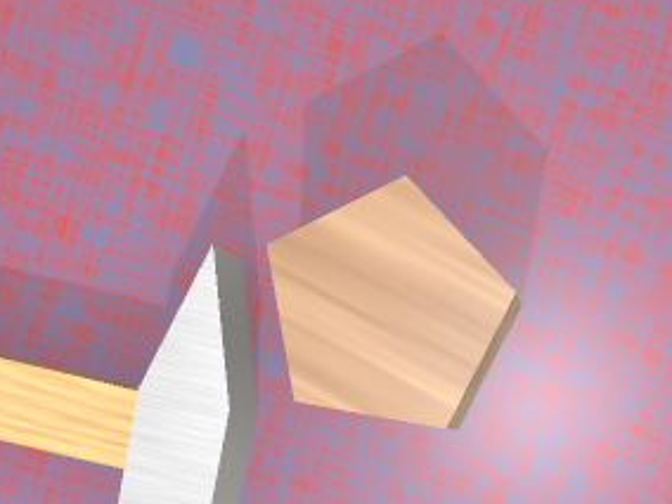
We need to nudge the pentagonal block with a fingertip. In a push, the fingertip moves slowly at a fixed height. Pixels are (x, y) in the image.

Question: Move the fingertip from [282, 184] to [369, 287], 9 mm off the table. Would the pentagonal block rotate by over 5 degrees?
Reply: No.
